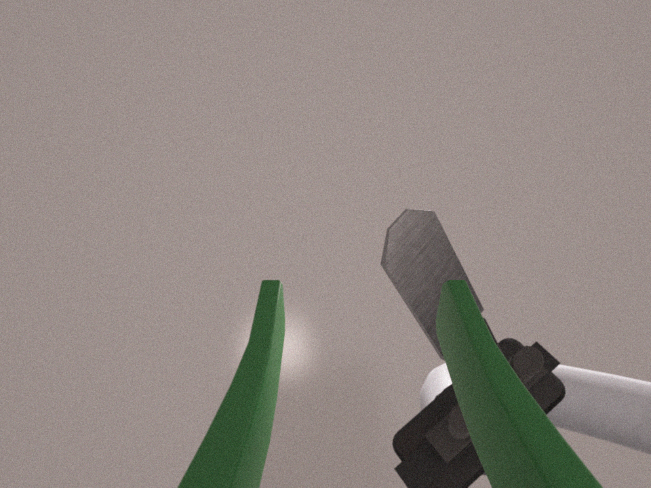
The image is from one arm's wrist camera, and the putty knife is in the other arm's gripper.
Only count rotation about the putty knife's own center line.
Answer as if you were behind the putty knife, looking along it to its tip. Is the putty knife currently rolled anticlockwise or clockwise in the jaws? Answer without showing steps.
clockwise
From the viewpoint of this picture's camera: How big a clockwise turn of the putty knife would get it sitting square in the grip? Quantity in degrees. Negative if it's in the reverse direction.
13.9
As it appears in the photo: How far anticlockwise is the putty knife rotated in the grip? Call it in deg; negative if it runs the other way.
13.9
